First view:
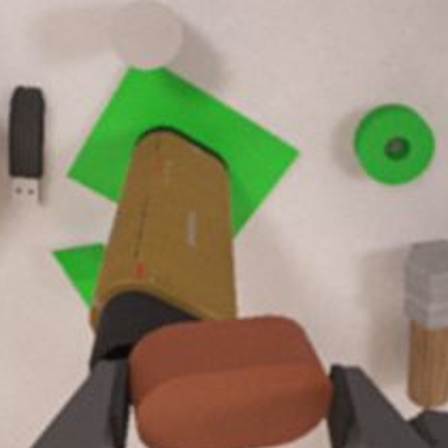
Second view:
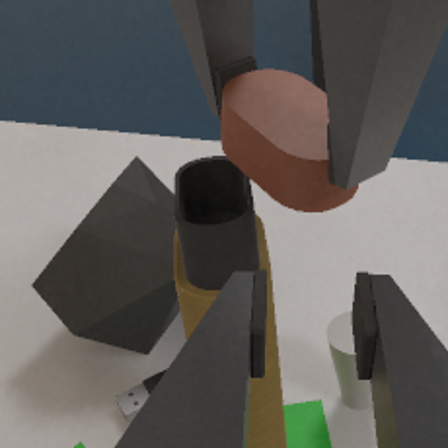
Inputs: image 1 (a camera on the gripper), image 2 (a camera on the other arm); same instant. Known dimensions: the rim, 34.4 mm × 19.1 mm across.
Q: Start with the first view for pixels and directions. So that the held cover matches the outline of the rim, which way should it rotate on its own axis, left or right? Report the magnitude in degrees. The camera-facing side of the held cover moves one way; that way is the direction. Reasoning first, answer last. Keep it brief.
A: Across its leading end, its midline runs from (128, 371) to (307, 352)
Matched to the rim, that would run from (139, 332) to (290, 387)
So it's rolled about 31° left
So: 31° right
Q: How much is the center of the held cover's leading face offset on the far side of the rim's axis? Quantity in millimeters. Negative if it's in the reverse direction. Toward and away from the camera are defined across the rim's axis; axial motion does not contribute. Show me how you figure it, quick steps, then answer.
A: The first view: leading end at (220, 362), rim at (160, 384)
The second view: leading end at (288, 162), rim at (212, 189)
Let g be the gap along the axis, d the offset away from the first view's camera, and s the offset to the right in the first view
s ≈ 12.8 mm
In the first view it looks -5.6 mm out along the axis: 0.7 g + 0.72 d - 0.05 s = -5.6
In the second view it looks 4.0 mm out along the axis: 0.85 g - 0.25 d - 0.46 s = 4.0
Solving: g = 7.5 mm, d = -14.2 mm
So: -14.2
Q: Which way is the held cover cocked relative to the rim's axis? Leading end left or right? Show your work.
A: Leading end at (220, 362)
10 mm back along its center line: (231, 395)
If it were straight, that would be at (221, 396)
The difference has a component of 9.9 px right
At about 5.18 px/mm, that's 9.9 / 5.18 = 1.9 mm
Its rear end leans asin(1.9 / 10) = 11° that way, so its leading end points left
So: Left
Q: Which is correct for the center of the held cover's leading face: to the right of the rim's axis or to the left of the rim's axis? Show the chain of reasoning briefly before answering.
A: Leading end at (220, 362), rim at (160, 384)
Gap along the axis ≈ 7.5 mm
Pushed straight on, it lands at (219, 338)
Its miss has a component of 58.0 px right
Scale that way ≈ 4.52 px/mm
Offset = 58.0 / 4.52 = 12.8 mm
So: Right
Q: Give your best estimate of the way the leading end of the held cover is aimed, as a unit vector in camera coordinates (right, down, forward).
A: [-0.20, -0.54, 0.82]
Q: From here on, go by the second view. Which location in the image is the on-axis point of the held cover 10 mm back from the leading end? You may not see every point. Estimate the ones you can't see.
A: (291, 128)
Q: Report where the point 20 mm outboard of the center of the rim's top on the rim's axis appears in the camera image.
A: (203, 117)
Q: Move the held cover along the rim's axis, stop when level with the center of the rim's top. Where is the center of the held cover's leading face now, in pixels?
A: (289, 189)
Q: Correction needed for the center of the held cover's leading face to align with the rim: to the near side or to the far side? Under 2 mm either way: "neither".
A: Far side
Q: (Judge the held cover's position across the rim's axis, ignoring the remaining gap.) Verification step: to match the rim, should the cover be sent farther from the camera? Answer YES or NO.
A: YES
